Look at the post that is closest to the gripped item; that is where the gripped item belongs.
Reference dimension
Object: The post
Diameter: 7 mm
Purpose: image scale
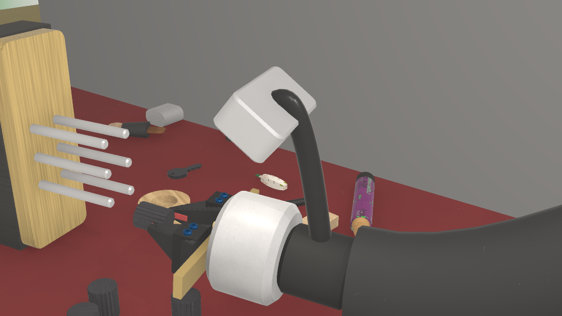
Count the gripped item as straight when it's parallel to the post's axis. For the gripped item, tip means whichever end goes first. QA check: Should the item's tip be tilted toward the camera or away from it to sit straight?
The tip should be tilted 11° away from the camera.

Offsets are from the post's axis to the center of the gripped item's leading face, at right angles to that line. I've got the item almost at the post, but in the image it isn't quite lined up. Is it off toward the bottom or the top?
bottom
